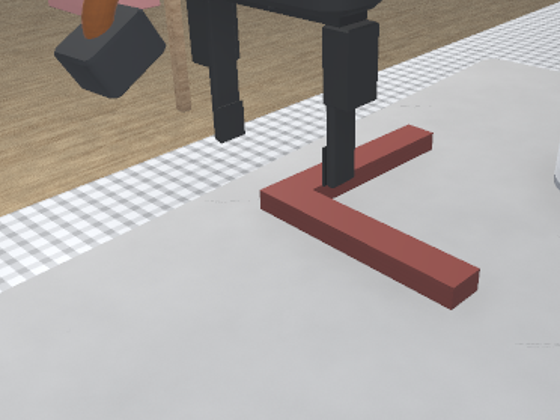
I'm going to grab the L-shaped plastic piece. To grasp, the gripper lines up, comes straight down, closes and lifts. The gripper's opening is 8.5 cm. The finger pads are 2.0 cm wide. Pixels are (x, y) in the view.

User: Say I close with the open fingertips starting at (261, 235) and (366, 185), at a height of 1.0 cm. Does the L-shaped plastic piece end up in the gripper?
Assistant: Yes.
